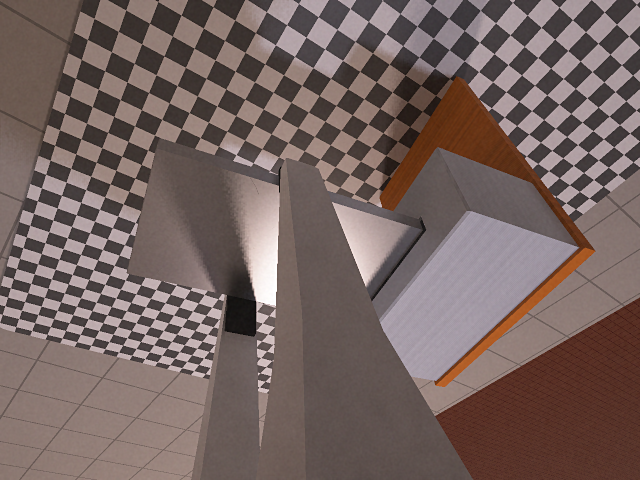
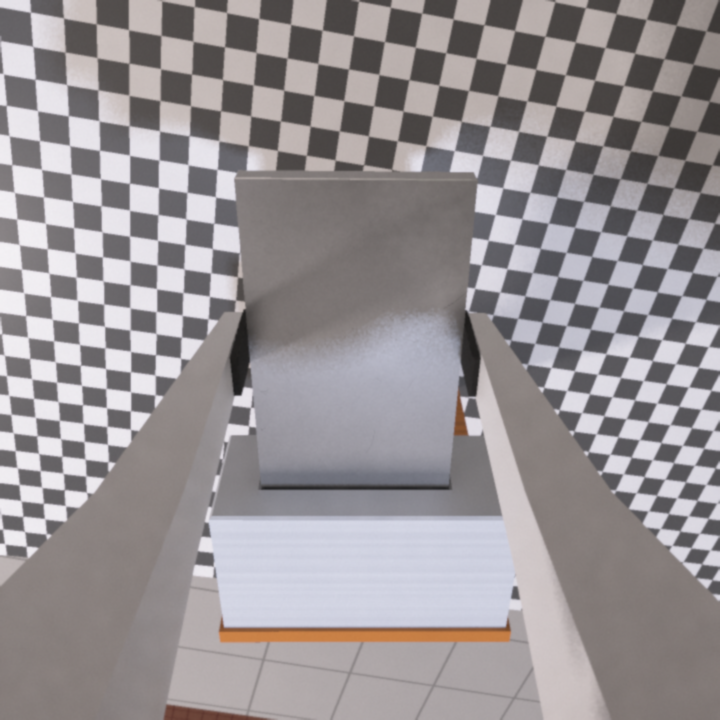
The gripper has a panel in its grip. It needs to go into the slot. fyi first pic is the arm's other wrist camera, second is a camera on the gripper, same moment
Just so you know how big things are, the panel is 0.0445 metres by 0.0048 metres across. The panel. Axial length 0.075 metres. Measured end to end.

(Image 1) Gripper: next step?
It's lined up and straight, so slide it straight in.
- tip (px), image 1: (384, 274)
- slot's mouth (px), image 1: (384, 274)
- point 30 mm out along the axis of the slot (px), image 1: (297, 252)
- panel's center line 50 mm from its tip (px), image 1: (231, 235)
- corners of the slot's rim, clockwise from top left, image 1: (420, 218), (424, 230), (354, 322), (352, 311)
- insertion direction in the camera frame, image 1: [0.91, 0.25, 0.33]
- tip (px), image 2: (355, 480)
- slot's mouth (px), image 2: (355, 480)
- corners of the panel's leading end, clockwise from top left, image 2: (263, 473), (446, 473), (448, 487), (261, 487)
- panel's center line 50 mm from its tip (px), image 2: (355, 293)
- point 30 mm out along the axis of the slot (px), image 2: (355, 376)
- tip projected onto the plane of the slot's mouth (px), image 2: (355, 480)
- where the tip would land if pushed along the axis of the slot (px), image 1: (384, 274)
